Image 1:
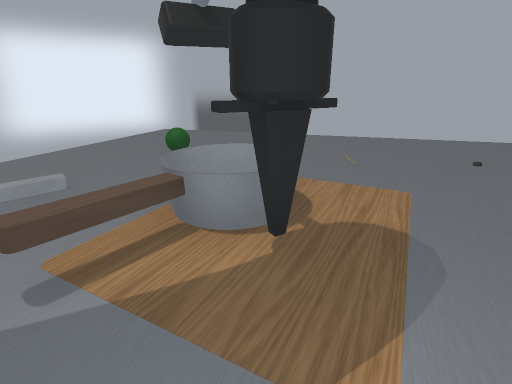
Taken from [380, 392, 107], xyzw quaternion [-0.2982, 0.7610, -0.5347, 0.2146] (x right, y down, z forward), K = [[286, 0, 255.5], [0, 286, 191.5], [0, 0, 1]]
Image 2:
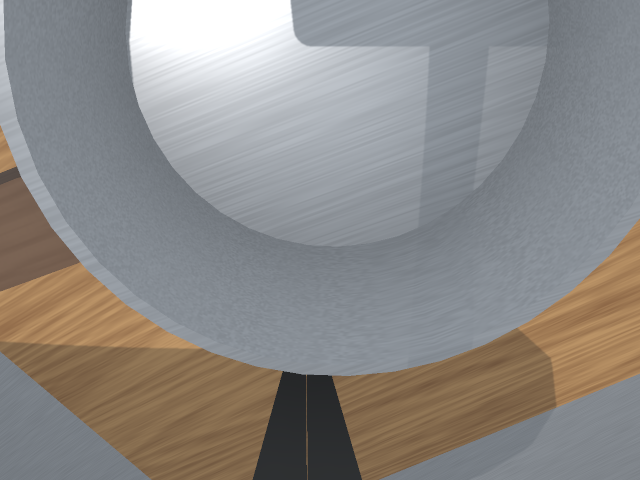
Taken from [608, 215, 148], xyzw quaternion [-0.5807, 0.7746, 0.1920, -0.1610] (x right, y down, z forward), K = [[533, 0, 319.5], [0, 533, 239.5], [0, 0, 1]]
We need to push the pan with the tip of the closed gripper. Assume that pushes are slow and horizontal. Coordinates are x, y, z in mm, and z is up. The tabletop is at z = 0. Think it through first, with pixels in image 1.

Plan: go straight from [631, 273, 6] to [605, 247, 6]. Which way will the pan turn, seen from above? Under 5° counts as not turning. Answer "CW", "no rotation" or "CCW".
Center of mass: [226, 188]
Path: [151, 201] to [189, 200]
Looking along the push, its line passes 1 mm left of the center of mass.
That leaves almost no lever to turn it.
Answer: no rotation
